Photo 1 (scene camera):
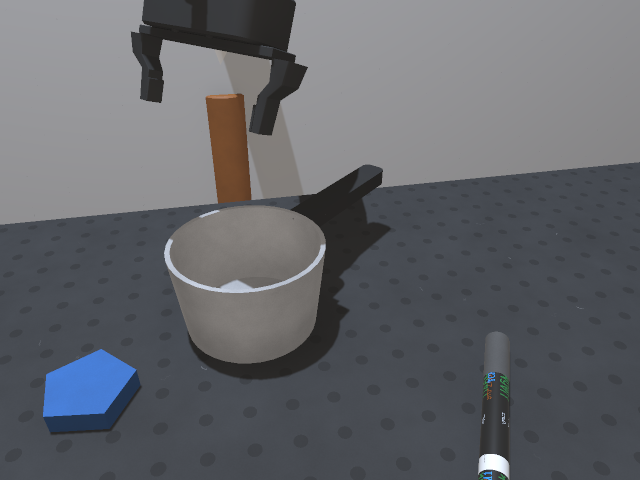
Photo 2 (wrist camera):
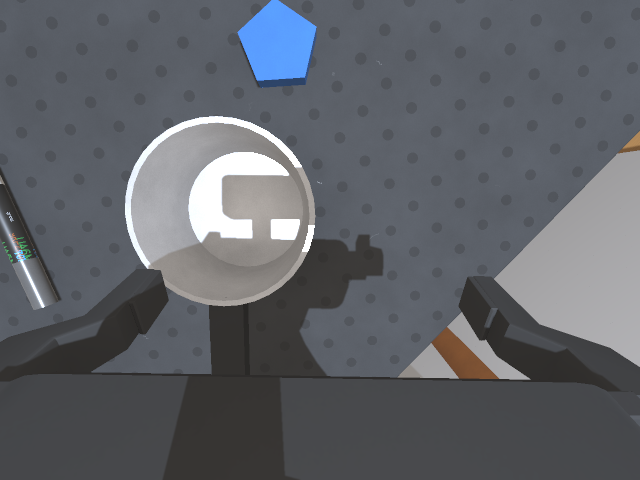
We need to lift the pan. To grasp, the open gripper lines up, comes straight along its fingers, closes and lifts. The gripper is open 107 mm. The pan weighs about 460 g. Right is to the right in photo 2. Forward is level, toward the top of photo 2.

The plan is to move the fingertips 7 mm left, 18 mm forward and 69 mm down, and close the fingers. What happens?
The fingers miss it, and close on air.
